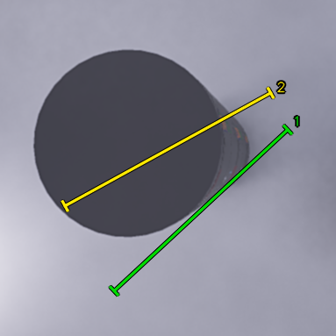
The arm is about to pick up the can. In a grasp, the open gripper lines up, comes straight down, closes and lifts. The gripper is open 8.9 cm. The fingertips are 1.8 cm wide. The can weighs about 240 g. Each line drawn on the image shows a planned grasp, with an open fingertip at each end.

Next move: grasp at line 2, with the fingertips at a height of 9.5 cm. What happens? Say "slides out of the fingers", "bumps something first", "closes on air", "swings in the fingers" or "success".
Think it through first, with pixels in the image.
Open fingertips: (65, 205) and (270, 92)
Way in: clear.
The fingers overlap it by 3.9 cm from their tips.
Width at the pads: 5.2 cm
Once gripped, the pads press on it head-on.
Weight: about 240 g
Center of mass: (182, 148), 0.2 cm horizontally from the middle of where it's gripped
The pads can hold that.
Answer: success
